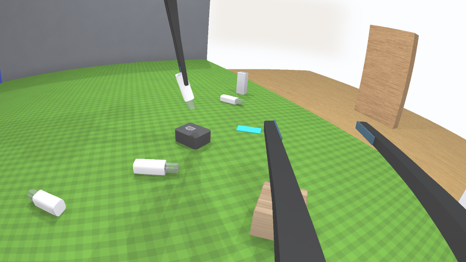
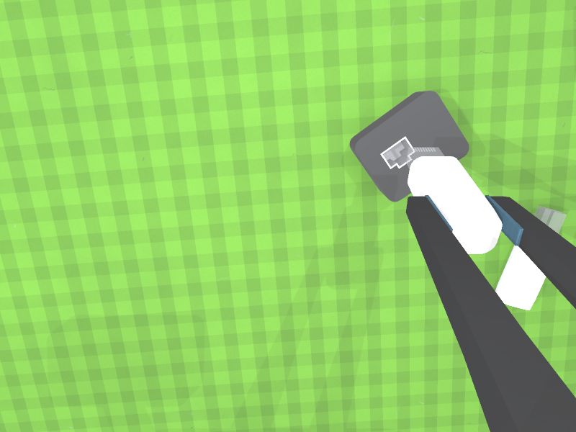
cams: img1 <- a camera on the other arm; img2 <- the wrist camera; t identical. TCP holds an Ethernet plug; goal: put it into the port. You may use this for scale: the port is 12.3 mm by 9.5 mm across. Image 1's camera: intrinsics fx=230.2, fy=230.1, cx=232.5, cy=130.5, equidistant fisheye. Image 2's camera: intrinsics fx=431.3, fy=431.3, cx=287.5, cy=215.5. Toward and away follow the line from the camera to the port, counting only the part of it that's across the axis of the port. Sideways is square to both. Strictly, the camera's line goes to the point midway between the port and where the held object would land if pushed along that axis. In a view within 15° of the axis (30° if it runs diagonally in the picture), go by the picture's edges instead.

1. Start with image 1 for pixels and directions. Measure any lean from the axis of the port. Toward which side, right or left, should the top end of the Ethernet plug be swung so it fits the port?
right
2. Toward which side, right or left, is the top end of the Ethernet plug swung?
left
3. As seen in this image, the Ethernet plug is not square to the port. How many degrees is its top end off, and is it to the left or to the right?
19 degrees, to the left
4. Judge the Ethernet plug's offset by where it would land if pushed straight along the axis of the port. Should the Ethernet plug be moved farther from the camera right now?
Yes
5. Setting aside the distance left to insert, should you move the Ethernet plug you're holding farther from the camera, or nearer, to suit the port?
Farther
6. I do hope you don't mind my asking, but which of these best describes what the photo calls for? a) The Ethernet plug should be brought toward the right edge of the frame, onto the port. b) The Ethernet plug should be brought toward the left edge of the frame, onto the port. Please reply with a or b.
b
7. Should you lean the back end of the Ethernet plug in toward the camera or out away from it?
away
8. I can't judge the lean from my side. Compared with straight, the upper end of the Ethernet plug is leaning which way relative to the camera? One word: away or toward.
toward
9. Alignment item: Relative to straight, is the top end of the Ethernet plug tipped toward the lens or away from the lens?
The top end is tipped 4° toward the lens.
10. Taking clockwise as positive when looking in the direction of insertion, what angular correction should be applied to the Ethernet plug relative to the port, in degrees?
-36°
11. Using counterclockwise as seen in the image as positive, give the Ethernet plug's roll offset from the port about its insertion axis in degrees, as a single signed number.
-36
